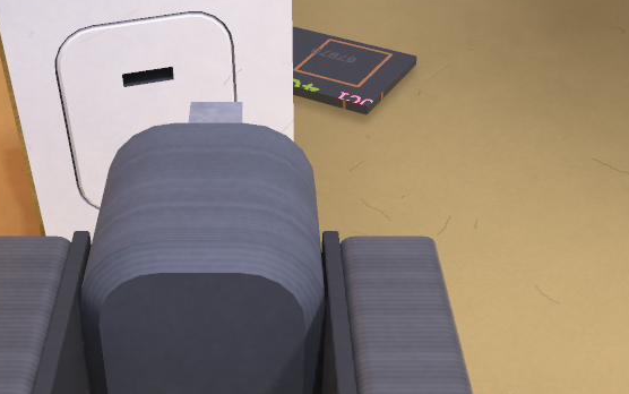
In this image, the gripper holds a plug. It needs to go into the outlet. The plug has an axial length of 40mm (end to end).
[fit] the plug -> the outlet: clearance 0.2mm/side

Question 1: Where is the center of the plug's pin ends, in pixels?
(218, 150)
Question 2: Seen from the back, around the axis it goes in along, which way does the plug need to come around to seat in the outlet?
Counterclockwise
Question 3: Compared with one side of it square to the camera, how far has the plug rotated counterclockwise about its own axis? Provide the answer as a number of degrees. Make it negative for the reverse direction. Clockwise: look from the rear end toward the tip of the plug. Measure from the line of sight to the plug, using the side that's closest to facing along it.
4.5
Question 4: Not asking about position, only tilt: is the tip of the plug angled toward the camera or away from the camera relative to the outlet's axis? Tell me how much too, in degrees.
away, 5.6°
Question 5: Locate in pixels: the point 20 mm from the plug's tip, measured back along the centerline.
(212, 243)
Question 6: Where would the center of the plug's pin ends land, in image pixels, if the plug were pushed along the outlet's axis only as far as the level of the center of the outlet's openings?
(198, 103)
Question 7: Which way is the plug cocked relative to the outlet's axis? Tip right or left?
right
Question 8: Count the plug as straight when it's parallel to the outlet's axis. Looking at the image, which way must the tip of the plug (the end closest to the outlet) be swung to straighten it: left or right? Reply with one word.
left
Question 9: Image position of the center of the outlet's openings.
(153, 118)
